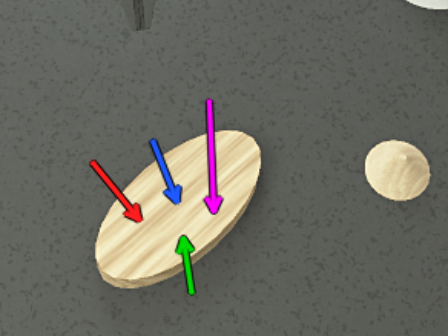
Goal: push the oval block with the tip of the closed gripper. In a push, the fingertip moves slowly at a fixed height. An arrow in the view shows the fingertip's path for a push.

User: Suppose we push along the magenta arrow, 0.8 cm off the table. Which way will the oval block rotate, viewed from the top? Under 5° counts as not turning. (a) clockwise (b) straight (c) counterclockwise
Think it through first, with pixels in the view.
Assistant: The push goes from (209, 101) to (213, 211).
In the view, it goes mostly down.
The center of mass is at (179, 207).
The push's line passes right of the center of mass.
Pushing down, right of the center of mass, turns it clockwise.
Answer: a
